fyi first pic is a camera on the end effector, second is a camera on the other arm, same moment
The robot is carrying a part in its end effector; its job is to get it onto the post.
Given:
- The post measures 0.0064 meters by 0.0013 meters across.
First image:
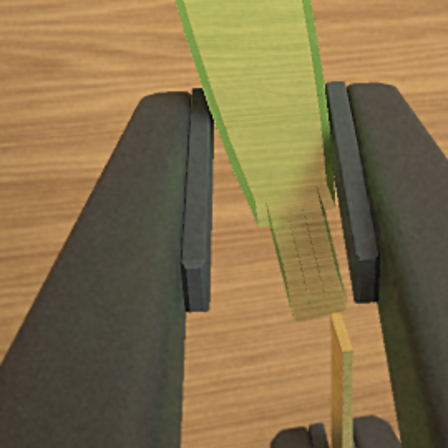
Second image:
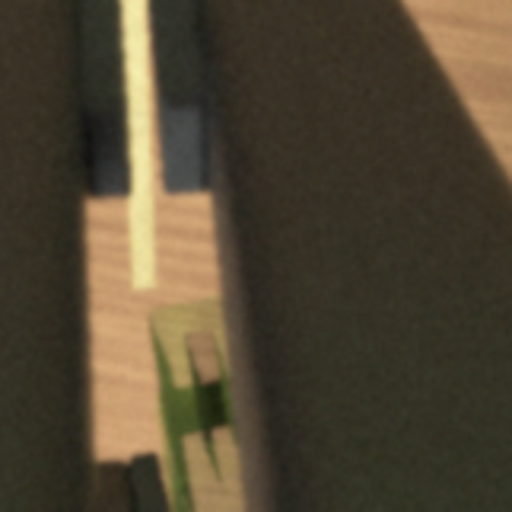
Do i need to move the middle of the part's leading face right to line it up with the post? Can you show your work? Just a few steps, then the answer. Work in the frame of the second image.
Leading end at [206, 383], post at [141, 247]
Gap along the axis ≈ 8.9 mm
Pushed straight on, it lands at [205, 283]
Its miss has a component of 61.9 px right
Scale that way ≈ 16.53 px/mm
Offset = 61.9 / 16.53 = 3.7 mm
Answer: no

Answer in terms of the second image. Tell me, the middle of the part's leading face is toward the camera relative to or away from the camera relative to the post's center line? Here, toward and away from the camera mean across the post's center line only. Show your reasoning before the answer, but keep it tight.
The second image: leading end at [206, 383], post at [141, 247]
The first image: leading end at [316, 295], post at [341, 331]
Let g be the gap along the axis, d the offset away from the second image's camera, and s the offset to the right in the second image
s ≈ 3.7 mm
In the second image it looks 8.3 mm out along the axis: 0.68 g - 0.74 d + 0.02 s = 8.3
In the first image it looks 3.8 mm out along the axis: 0.73 g + 0.66 d - 0.19 s = 3.8
Solving: g = 8.9 mm, d = -3.0 mm
Answer: toward

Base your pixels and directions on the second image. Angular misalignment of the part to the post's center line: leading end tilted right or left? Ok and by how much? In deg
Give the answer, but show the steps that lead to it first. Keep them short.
Leading end at [206, 383]
10 mm back along its center line: [227, 438]
If it were straight, that would be at [208, 486]
The difference has a component of 21.1 px right
At about 15.24 px/mm, that's 21.1 / 15.24 = 1.4 mm
Its back end leans asin(1.4 / 10) = 8° that way, so its leading end points left
Answer: left, 8°

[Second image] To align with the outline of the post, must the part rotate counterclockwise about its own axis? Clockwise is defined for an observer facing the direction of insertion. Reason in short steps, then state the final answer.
Across its leading end, its midline runs from [159, 393] to [254, 374]
Matched to the post, that would run from [159, 390] to [254, 377]
So it's rolled about 4° clockwise
Answer: yes

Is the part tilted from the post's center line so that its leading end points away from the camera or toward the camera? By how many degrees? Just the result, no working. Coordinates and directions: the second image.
toward, 19°

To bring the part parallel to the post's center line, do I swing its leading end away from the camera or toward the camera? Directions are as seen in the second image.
away
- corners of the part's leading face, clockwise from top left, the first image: [286, 282], [336, 270], [349, 310], [294, 324]
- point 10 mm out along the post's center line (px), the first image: [341, 266]
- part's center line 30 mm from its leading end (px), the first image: [253, 40]
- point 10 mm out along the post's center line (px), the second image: [146, 357]
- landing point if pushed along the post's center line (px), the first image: [317, 354]
